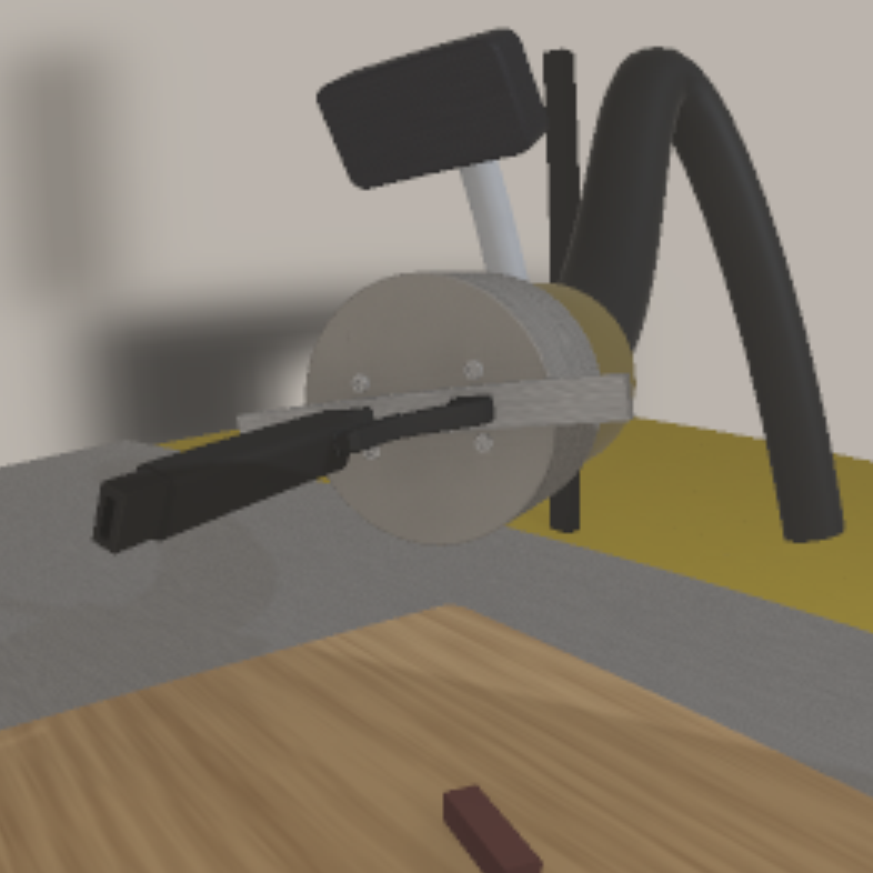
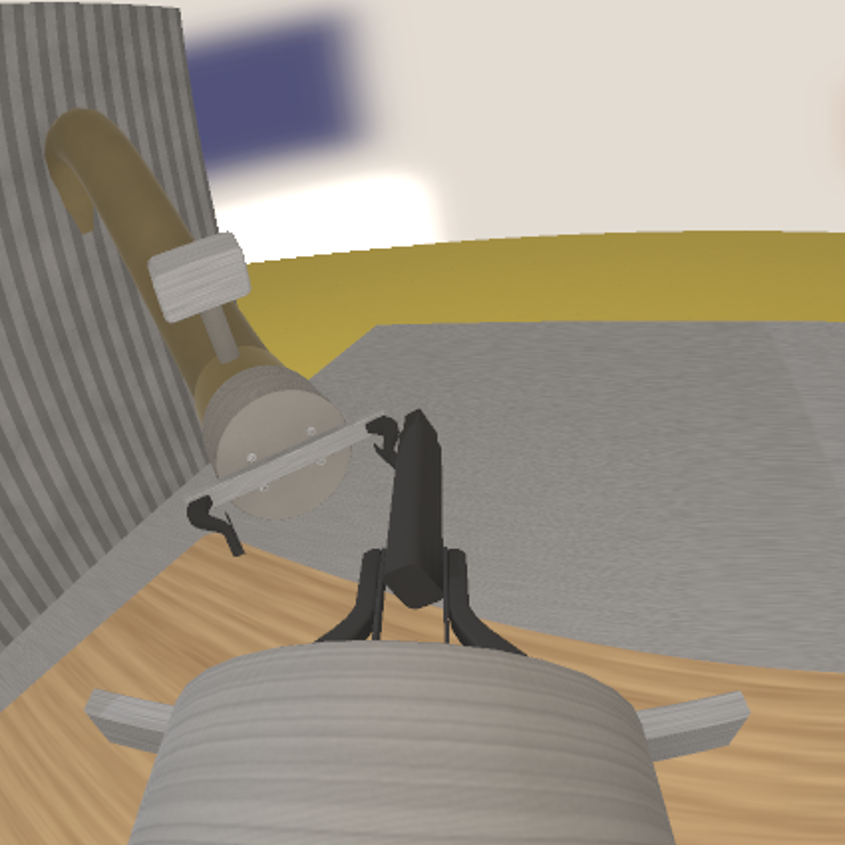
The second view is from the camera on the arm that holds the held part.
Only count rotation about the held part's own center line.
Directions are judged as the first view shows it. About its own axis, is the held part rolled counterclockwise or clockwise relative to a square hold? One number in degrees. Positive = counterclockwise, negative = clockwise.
-30
